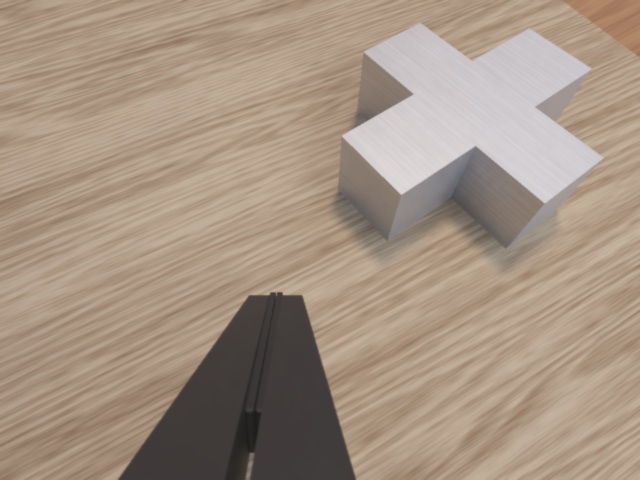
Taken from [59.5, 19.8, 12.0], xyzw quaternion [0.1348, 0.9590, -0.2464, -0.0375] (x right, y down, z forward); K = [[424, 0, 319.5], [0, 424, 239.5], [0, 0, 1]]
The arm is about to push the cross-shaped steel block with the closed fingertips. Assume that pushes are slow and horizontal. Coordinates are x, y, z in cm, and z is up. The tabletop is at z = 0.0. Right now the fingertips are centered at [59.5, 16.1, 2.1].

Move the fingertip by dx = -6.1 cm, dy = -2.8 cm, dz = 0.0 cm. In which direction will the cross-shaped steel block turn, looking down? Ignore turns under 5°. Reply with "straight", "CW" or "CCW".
CCW

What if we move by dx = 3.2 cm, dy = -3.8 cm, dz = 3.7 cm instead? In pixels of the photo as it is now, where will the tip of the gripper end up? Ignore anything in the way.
[64, 111]

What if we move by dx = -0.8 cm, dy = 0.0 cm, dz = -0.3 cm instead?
[309, 303]

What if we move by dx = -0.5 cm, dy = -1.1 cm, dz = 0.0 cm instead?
[286, 264]

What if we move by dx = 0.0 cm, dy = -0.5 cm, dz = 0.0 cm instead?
[272, 290]
